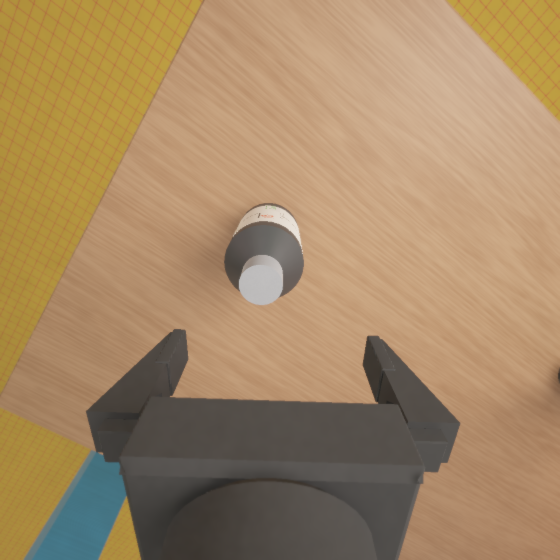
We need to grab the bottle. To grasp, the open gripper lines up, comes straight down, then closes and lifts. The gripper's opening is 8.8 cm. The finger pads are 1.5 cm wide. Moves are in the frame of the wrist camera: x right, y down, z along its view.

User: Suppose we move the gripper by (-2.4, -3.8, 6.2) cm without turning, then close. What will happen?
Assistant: It's held firmly, and lifts cleanly.

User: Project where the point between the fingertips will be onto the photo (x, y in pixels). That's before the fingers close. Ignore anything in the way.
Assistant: (242, 273)

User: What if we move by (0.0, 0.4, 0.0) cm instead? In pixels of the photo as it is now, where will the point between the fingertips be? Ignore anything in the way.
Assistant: (276, 355)

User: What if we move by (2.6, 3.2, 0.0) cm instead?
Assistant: (328, 412)
